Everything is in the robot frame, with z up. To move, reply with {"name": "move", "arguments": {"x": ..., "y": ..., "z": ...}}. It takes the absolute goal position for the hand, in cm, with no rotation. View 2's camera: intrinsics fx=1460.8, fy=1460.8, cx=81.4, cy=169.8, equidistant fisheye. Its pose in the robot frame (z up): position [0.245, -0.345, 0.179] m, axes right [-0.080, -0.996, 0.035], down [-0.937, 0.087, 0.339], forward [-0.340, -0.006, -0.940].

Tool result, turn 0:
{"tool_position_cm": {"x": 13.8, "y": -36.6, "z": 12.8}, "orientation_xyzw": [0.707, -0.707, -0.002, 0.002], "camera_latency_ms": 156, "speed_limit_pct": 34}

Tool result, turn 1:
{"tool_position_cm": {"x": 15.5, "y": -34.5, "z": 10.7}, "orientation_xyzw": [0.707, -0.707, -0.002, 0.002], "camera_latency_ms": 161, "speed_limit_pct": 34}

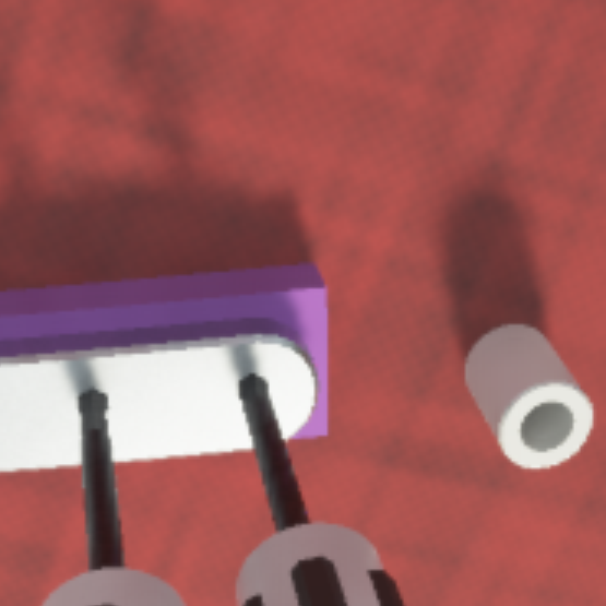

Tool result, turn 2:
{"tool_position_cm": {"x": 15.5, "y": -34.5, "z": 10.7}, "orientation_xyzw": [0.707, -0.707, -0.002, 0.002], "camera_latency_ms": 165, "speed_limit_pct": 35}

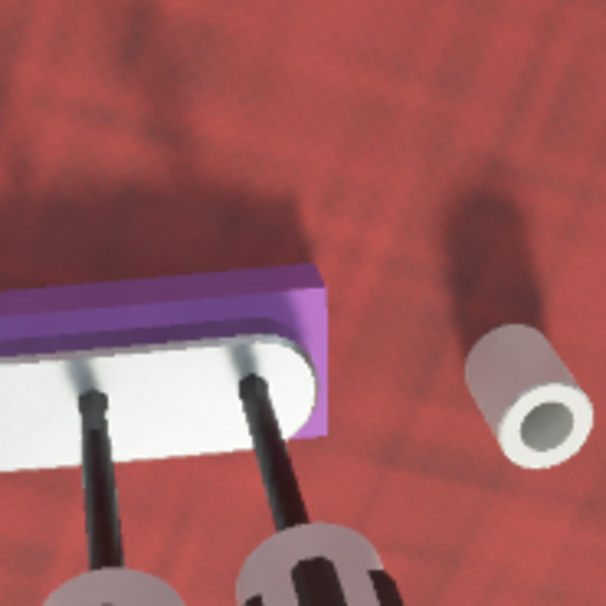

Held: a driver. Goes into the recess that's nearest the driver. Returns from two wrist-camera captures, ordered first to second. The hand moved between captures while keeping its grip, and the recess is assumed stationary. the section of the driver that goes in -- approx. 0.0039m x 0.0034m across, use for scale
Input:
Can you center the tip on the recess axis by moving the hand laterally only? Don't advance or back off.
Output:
{"name": "move", "arguments": {"x": 15.5, "y": -34.5, "z": 10.7}}
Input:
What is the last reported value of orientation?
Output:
[0.707, -0.707, -0.002, 0.002]
